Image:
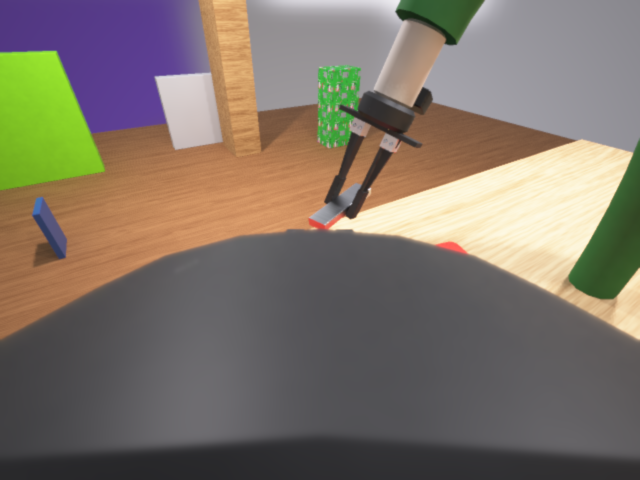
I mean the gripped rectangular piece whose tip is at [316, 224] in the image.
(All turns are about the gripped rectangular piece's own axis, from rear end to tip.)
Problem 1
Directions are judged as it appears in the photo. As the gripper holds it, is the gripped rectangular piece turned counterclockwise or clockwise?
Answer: counterclockwise

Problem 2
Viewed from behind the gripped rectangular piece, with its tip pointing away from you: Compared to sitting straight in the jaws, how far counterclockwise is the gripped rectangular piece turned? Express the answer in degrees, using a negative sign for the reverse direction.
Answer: -13

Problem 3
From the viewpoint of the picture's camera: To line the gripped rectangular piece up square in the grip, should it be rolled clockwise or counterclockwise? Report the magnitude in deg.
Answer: 13° clockwise

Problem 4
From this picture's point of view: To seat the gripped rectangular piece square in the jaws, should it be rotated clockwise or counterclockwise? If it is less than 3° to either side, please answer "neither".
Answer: clockwise
